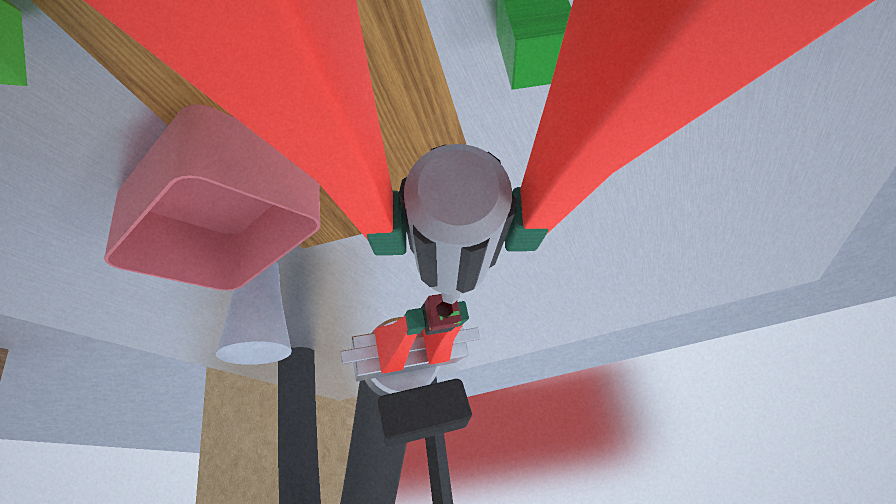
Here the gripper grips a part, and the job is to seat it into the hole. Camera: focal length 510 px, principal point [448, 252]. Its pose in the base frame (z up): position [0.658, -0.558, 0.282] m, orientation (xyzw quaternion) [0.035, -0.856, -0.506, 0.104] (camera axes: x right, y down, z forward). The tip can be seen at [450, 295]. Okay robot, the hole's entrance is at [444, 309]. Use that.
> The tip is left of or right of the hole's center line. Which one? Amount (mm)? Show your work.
Tip at [450, 295], hole at [444, 309]
Gap along the axis ≈ 28.1 mm
Pushed straight in, it lands at [438, 309]
Its miss has a component of 6.4 px left
Scale that way ≈ 2.15 px/mm
Offset = 6.4 / 2.15 = 3.0 mm
Final answer: Left, 3.0 mm

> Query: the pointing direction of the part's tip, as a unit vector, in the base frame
[-0.18, 0.96, -0.20]

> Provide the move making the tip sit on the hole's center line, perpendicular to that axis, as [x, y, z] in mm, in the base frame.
[-3.0, 0.0, 0.0]

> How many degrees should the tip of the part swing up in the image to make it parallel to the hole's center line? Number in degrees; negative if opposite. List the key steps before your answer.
Tip at [450, 295]
50 mm back along its center line: [452, 263]
If it were straight, that would be at [480, 258]
The difference has a component of 5.8 px down in the image
At about 3.03 px/mm, that's 5.8 / 3.03 = 1.9 mm
Its rear end leans asin(1.9 / 50) = 2° that way, so its tip points up in the image
Final answer: -2

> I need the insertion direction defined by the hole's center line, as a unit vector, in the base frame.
[0.00, 0.98, -0.19]

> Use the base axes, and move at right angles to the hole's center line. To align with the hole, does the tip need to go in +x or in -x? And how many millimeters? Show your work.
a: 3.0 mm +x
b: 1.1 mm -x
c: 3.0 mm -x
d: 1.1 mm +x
Move right ≈ 3.0 mm, along [-0.99, 0.02, 0.11]
Move down in the image ≈ -0.3 mm, along [0.11, 0.19, 0.98]
x: 3.0 × -0.99 + -0.3 × 0.11 = -3.0 mm
Final answer: c

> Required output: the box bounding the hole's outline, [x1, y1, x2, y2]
[436, 300, 453, 317]

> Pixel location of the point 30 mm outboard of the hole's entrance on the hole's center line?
[458, 293]

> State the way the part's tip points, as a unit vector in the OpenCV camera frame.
[-0.01, 0.28, 0.96]
